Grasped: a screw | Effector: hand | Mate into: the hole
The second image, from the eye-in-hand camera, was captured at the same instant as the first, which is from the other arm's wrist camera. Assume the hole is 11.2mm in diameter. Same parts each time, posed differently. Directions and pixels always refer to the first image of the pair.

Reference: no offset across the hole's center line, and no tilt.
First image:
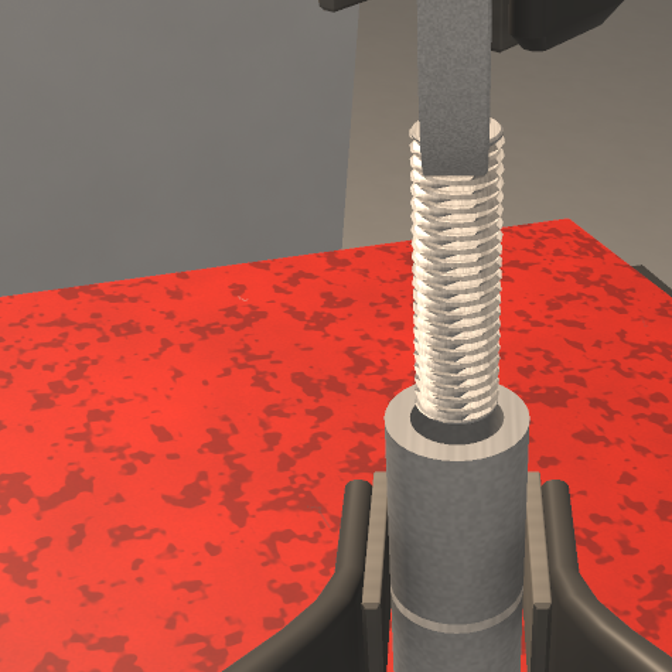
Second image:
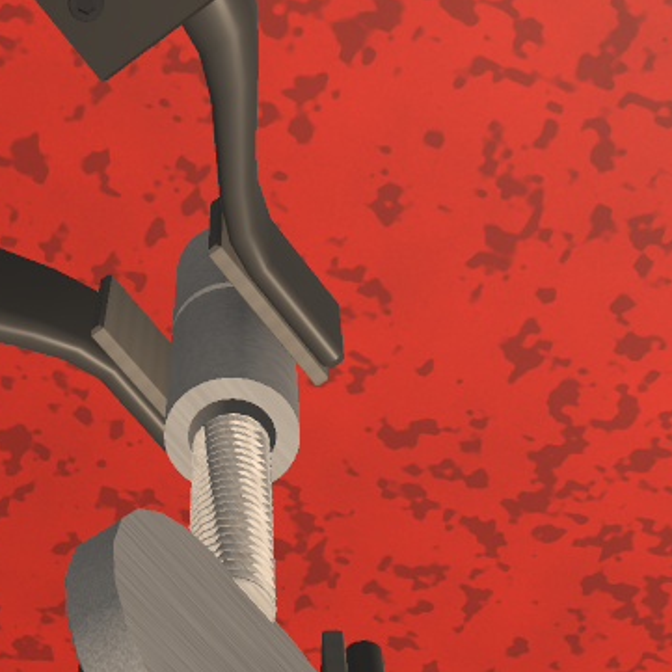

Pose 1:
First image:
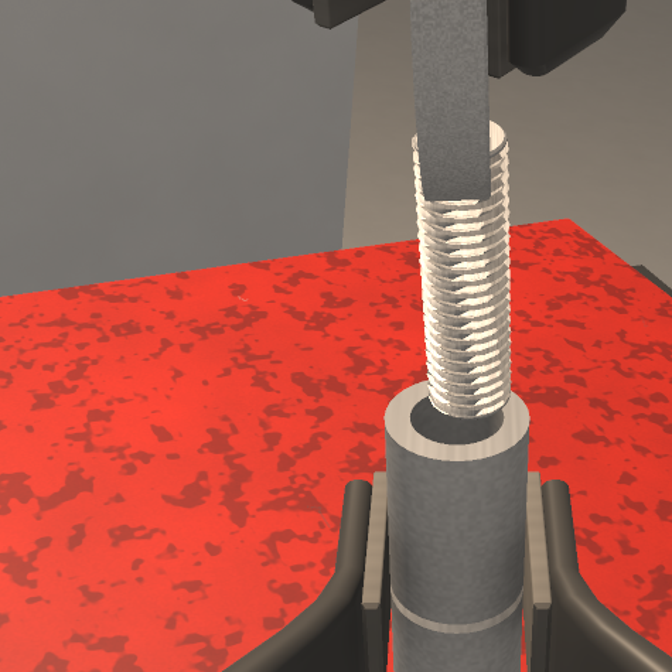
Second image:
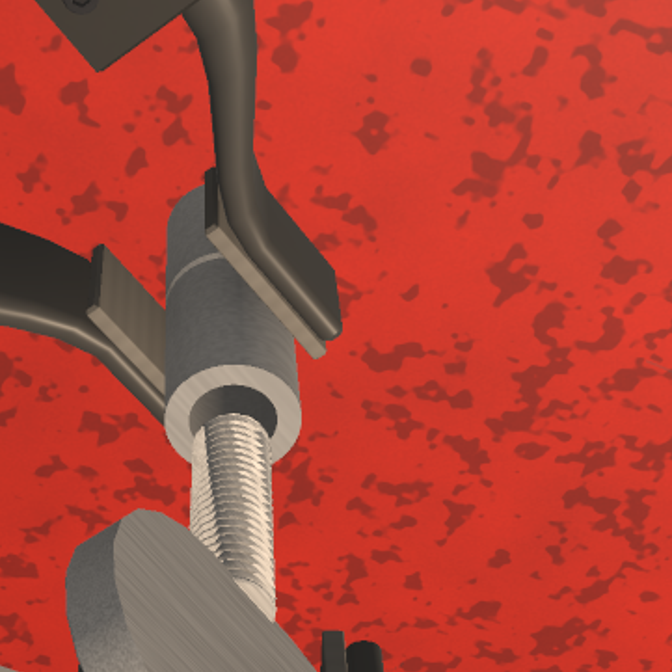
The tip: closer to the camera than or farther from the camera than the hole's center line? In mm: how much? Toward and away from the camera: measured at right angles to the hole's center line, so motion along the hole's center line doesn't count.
1.8 mm farther
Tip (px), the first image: [470, 394]
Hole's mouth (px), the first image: [457, 416]
